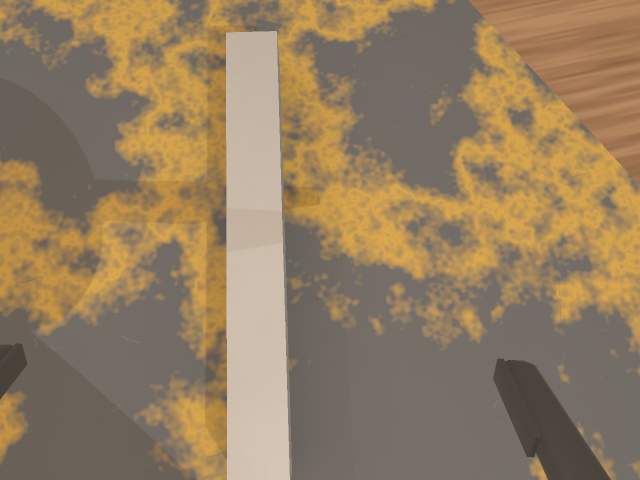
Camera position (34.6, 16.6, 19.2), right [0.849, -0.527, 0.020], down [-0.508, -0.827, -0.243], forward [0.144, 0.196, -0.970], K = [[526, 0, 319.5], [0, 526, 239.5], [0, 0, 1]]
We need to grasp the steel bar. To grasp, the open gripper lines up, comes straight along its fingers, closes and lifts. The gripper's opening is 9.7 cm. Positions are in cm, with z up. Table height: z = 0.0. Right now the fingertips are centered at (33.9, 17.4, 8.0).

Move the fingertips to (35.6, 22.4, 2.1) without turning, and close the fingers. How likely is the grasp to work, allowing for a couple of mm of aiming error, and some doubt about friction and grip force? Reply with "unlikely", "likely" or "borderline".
borderline
